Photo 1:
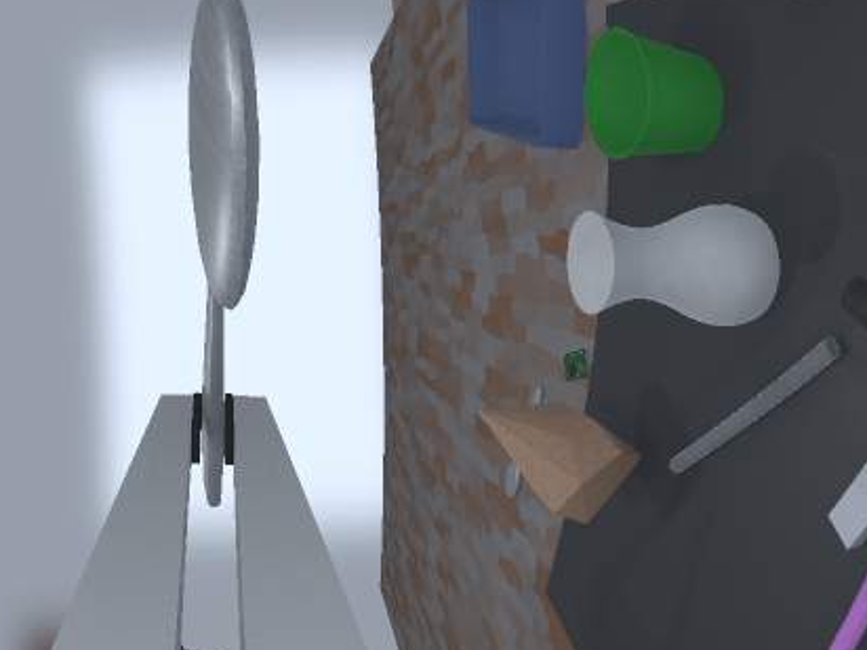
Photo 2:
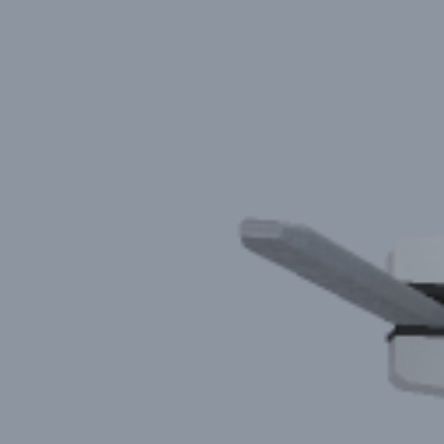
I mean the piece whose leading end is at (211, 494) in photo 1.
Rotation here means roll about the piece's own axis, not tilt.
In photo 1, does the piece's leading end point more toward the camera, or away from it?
away
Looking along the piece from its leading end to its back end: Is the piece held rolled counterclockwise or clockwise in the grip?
clockwise
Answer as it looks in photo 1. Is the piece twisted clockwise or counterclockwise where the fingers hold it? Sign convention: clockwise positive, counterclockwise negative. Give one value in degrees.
-10
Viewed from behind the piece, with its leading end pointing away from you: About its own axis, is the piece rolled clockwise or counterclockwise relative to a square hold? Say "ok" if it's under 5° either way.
counterclockwise
